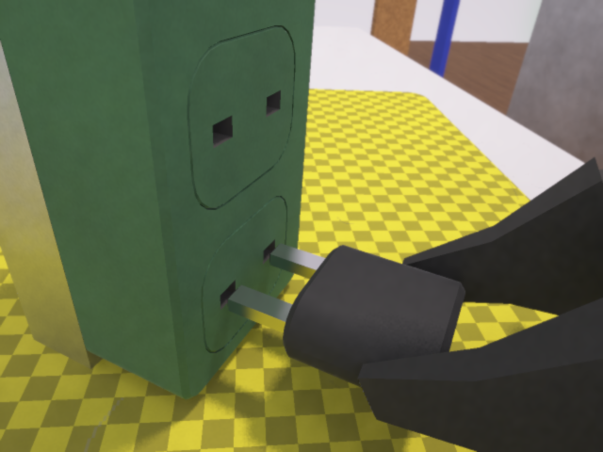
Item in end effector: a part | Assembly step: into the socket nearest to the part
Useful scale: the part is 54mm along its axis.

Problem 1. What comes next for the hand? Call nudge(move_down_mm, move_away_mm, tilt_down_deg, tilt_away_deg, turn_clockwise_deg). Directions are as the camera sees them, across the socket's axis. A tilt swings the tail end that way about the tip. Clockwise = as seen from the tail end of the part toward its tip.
nudge(-0.1, -0.1, 0, 0, 0)
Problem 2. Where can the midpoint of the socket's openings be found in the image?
[250, 271]
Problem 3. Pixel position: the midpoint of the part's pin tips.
[254, 273]
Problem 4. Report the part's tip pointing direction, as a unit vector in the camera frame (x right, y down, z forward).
[-0.90, -0.28, 0.33]
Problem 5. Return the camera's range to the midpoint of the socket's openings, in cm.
13.1 cm
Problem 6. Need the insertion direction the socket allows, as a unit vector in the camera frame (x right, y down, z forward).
[-0.90, -0.28, 0.33]
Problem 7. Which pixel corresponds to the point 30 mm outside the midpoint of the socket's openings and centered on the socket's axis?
[350, 308]
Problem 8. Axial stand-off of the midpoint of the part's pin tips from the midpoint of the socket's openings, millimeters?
1.6 mm
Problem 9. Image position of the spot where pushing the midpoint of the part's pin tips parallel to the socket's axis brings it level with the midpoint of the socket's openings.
[250, 272]
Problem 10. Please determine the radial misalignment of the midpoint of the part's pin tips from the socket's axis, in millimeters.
0.2 mm
